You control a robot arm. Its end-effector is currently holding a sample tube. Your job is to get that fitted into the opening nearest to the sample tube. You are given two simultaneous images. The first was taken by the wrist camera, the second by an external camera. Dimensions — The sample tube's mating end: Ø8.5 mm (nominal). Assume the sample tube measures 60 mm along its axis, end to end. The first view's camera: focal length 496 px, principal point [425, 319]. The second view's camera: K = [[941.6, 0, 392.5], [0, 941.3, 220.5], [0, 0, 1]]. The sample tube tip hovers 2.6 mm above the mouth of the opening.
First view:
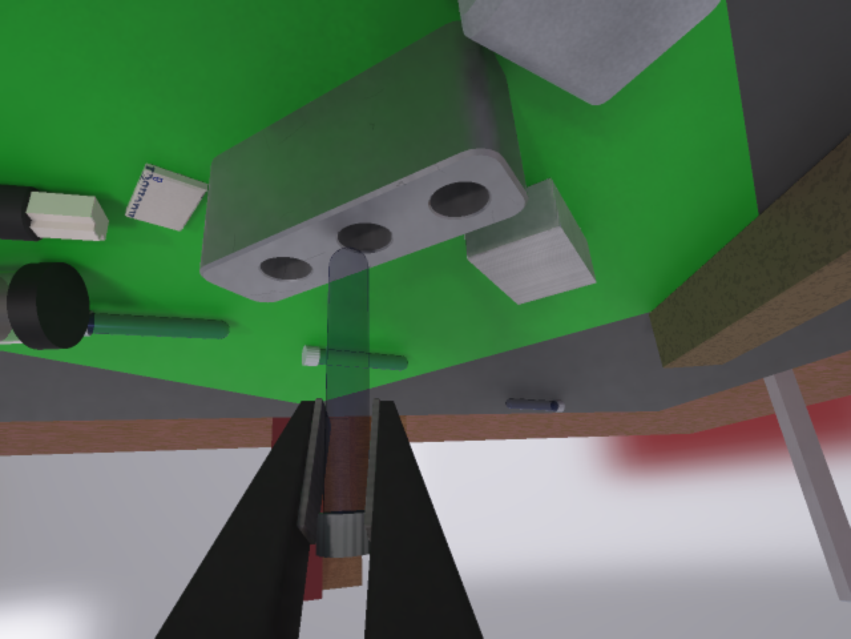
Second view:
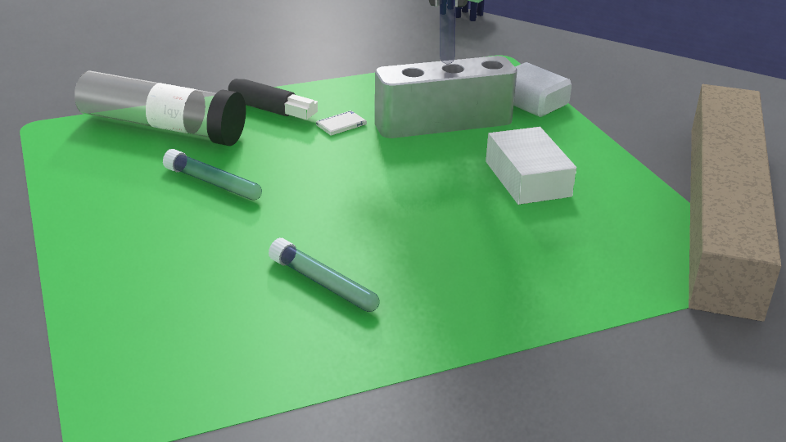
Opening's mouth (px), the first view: [365, 239]
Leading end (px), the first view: [349, 249]
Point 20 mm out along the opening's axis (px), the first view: [367, 323]
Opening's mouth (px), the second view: [453, 68]
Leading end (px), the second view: [447, 63]
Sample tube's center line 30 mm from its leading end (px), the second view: [447, 12]
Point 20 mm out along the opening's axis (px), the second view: [455, 34]
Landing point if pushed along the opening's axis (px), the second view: [447, 67]
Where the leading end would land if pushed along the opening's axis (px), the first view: [348, 239]
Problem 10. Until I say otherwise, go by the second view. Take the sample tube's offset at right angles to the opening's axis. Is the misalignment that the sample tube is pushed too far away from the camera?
Yes
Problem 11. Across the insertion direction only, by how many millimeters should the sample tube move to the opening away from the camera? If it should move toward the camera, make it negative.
-1 mm
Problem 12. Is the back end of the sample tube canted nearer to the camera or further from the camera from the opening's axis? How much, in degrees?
Nearer, 4.2°
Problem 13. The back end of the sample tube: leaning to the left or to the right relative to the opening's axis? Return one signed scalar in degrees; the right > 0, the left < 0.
-2.9
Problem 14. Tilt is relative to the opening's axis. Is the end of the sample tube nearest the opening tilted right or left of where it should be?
right
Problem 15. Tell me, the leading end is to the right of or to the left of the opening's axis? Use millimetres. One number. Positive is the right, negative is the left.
-3
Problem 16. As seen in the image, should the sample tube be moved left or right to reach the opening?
Right
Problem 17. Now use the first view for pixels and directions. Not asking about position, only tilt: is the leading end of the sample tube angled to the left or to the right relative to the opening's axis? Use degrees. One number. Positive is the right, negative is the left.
1.6
